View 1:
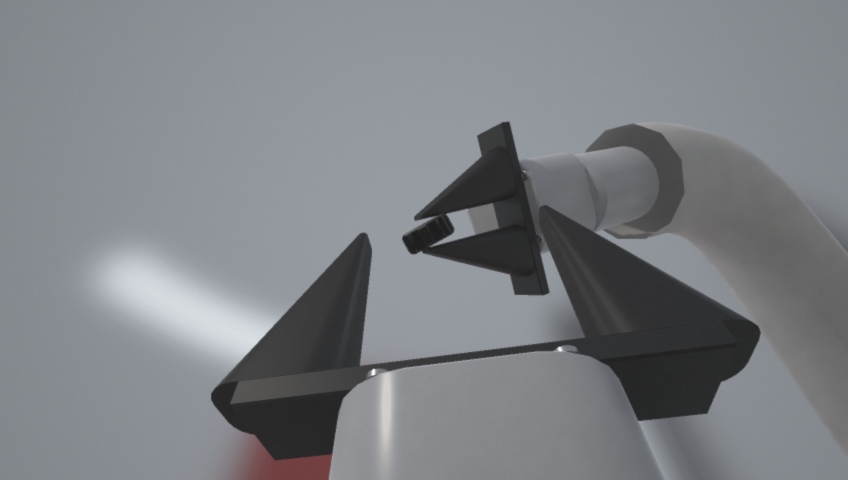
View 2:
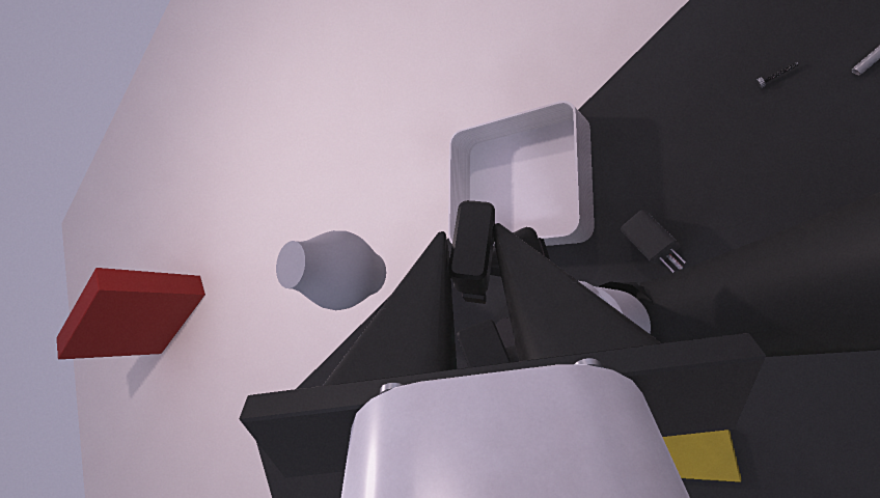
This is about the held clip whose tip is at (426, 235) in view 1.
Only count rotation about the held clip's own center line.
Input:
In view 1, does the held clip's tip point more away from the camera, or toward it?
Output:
toward
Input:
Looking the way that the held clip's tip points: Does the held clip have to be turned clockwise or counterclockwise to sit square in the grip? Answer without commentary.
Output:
counterclockwise
